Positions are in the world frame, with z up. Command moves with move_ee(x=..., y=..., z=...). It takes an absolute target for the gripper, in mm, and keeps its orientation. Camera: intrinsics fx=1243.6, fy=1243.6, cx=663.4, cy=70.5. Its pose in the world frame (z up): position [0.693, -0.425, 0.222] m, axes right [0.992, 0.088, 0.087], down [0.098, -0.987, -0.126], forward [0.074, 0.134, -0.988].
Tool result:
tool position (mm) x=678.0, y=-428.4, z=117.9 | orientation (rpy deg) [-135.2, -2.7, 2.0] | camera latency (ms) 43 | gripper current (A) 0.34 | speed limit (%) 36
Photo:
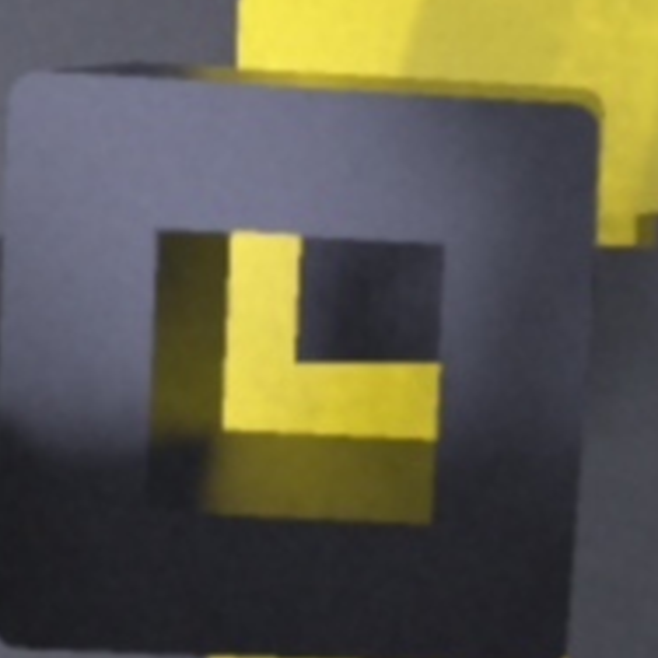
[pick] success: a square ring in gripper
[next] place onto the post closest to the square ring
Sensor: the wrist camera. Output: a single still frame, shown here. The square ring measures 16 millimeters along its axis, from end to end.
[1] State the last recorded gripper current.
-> 0.34 A

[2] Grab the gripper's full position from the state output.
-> x=678.0, y=-428.4, z=117.9
